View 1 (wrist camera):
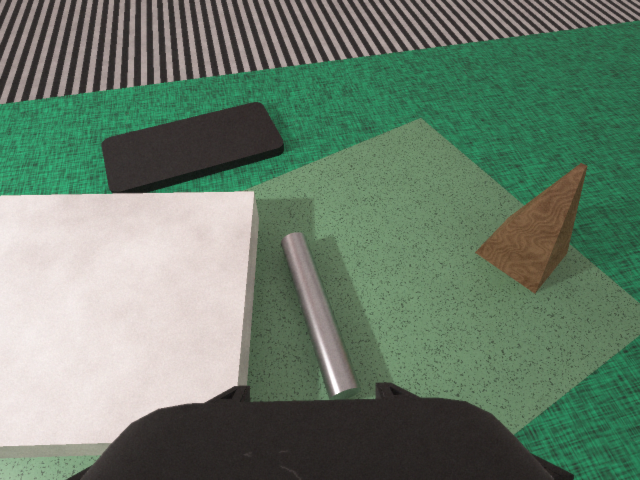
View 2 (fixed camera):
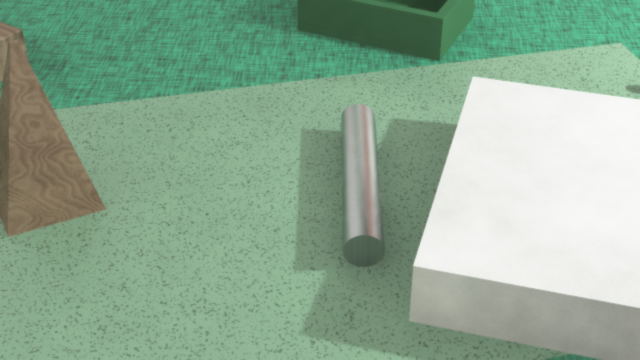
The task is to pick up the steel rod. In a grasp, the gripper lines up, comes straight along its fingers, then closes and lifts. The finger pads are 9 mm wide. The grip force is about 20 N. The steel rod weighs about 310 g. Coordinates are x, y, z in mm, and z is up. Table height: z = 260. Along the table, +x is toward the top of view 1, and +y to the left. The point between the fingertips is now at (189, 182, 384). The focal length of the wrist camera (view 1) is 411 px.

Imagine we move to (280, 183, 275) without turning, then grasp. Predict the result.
It's held firmly, and lifts cleanly.

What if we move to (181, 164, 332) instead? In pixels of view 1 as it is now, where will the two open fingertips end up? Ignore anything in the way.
(306, 452) and (404, 449)

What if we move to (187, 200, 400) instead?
(183, 390) and (322, 387)
